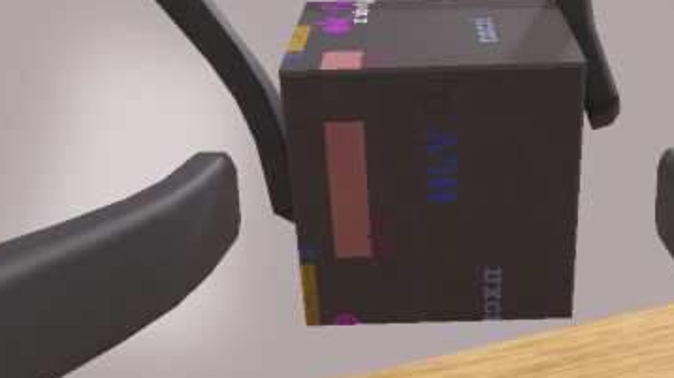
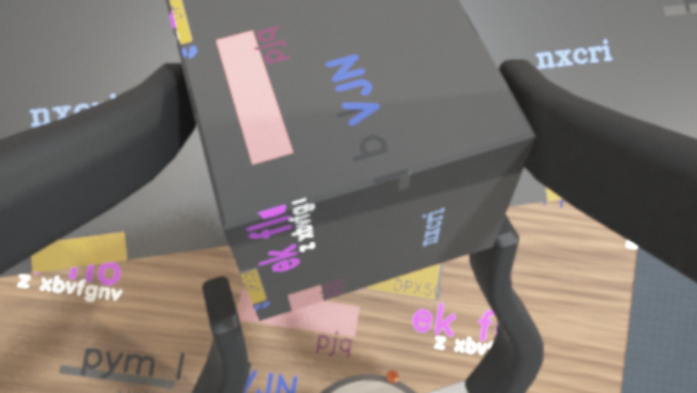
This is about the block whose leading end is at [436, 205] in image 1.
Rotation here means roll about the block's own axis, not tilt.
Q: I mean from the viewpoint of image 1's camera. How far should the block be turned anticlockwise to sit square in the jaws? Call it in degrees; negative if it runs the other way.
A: 18
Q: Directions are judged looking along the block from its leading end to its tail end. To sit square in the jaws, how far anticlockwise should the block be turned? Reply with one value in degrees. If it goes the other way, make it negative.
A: 18
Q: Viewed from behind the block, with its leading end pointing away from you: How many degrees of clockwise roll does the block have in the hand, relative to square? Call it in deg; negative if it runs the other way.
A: -18
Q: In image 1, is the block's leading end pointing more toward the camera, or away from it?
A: toward
